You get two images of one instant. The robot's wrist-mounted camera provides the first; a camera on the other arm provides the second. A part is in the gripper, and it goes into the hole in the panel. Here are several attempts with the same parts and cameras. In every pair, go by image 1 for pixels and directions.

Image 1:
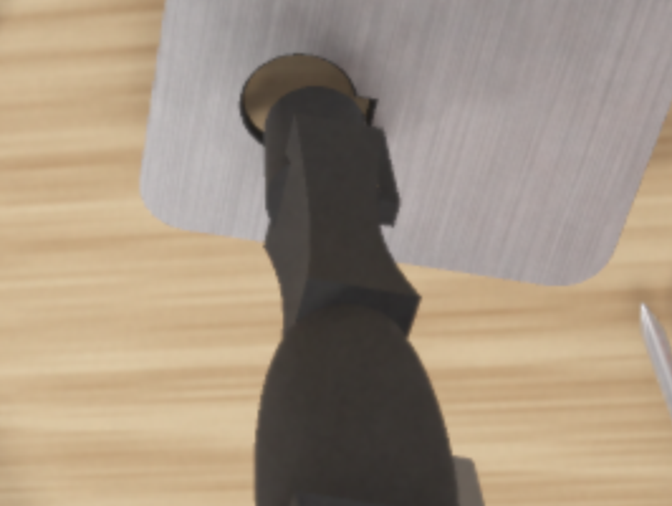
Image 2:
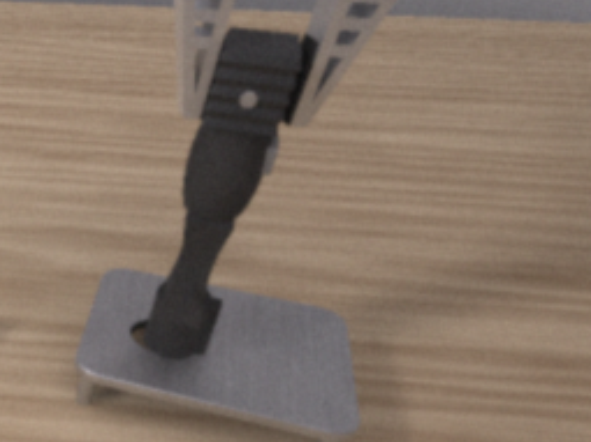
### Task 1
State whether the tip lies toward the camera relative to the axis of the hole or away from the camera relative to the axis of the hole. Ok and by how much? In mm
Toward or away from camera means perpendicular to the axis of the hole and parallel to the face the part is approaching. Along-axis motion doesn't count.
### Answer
Away, 4.1 mm
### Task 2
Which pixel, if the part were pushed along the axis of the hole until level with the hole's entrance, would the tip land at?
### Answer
(314, 127)

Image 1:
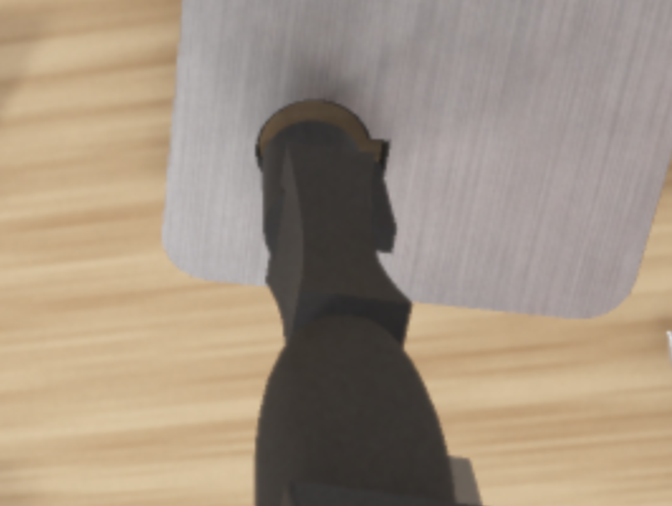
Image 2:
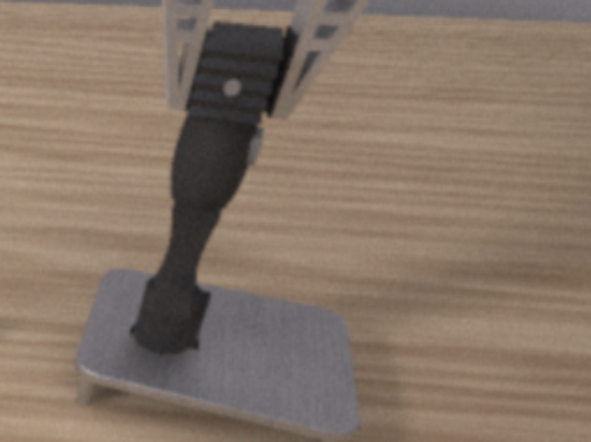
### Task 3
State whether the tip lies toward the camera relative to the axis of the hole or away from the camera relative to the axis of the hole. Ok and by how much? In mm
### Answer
Away, 1.8 mm
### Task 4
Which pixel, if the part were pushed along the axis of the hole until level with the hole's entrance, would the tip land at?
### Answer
(311, 161)

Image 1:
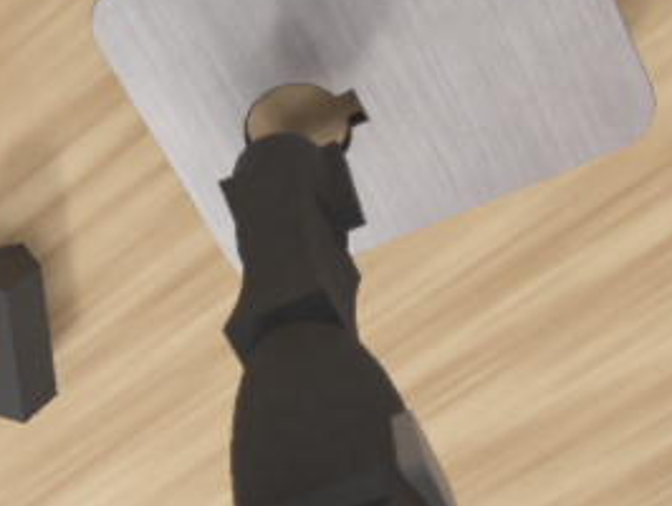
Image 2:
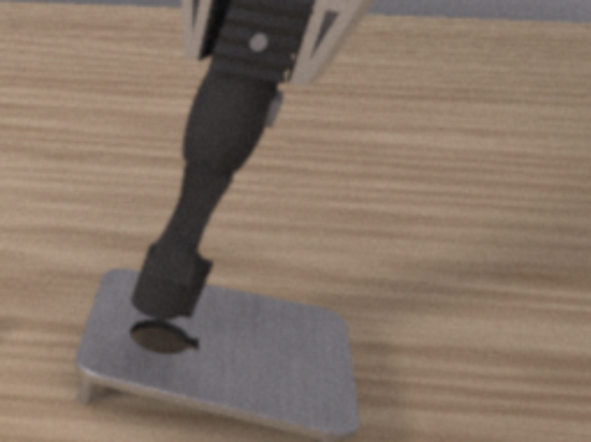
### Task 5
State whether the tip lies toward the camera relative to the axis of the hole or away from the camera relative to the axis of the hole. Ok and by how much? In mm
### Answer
Away, 1.4 mm
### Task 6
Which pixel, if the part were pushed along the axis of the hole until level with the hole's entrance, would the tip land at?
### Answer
(279, 140)
